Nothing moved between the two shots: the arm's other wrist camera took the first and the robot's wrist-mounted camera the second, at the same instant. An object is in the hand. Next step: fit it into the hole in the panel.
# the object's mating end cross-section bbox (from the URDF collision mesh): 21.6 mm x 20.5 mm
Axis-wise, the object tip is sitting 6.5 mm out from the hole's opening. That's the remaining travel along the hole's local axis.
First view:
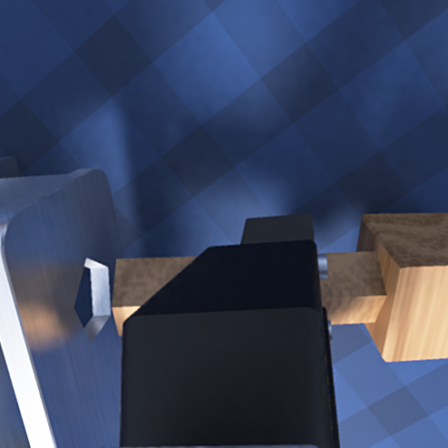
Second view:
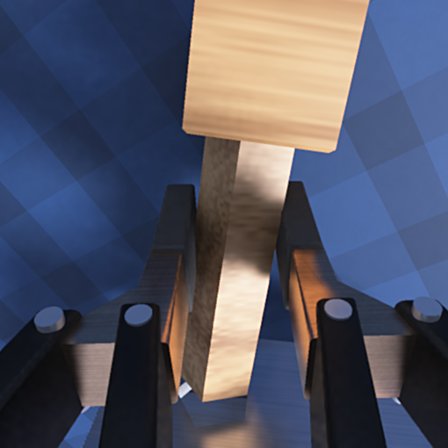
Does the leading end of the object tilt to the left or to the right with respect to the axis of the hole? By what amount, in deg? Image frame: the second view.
left, 8 degrees

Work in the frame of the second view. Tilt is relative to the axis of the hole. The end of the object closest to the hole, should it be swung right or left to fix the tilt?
It should be swung right.

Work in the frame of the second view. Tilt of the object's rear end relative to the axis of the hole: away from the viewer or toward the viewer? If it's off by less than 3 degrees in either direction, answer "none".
away

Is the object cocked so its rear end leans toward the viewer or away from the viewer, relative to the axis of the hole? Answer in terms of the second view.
away

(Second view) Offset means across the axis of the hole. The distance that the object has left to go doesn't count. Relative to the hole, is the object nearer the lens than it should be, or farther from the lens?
Farther

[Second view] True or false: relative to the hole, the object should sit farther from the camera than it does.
False

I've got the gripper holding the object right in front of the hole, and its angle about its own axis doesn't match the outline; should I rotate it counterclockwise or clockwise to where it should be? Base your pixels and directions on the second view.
Rotate it 7° clockwise.

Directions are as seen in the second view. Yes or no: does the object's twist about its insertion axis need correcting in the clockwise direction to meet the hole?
Yes

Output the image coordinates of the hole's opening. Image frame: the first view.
[95, 297]

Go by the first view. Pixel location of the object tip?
[119, 293]

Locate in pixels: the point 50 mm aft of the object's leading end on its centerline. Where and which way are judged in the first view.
[295, 286]

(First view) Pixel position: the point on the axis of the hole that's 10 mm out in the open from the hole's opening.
[130, 295]

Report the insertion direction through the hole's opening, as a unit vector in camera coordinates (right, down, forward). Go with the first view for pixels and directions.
[-1.00, 0.06, 0.06]

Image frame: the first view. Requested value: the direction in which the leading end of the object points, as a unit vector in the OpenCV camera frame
[-0.99, 0.01, -0.14]

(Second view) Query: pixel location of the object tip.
[215, 375]

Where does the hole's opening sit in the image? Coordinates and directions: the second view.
[215, 393]

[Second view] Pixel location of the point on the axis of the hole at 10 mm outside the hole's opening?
[214, 371]

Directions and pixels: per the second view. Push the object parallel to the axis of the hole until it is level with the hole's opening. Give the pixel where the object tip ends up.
[215, 389]

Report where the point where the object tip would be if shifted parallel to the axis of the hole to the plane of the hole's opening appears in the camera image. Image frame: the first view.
[97, 294]

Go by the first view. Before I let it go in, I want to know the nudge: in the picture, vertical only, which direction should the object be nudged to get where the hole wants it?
Down

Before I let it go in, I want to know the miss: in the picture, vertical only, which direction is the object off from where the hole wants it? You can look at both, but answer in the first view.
Up
